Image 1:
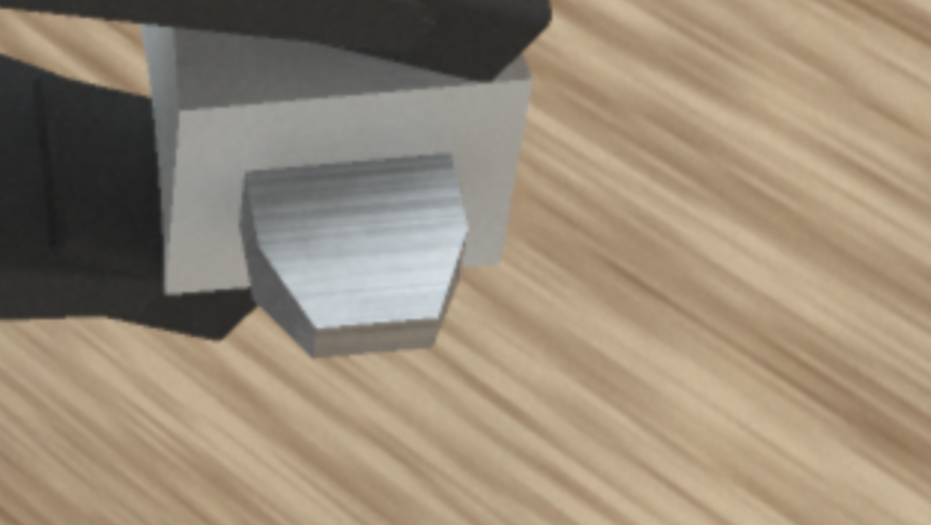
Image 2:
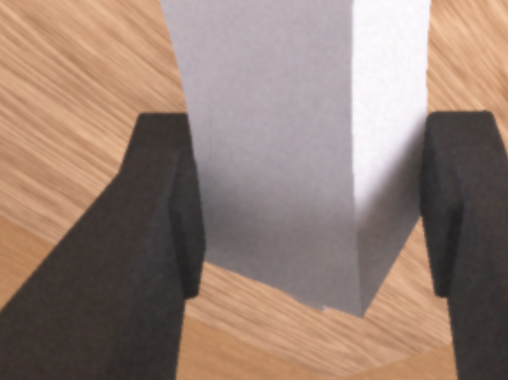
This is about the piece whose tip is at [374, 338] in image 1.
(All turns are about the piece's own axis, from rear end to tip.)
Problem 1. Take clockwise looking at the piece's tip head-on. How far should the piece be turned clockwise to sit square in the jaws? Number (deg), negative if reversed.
27

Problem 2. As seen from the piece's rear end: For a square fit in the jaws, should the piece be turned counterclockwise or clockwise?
Counterclockwise

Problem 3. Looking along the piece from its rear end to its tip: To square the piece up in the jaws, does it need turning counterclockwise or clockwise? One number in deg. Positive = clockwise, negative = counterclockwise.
-27
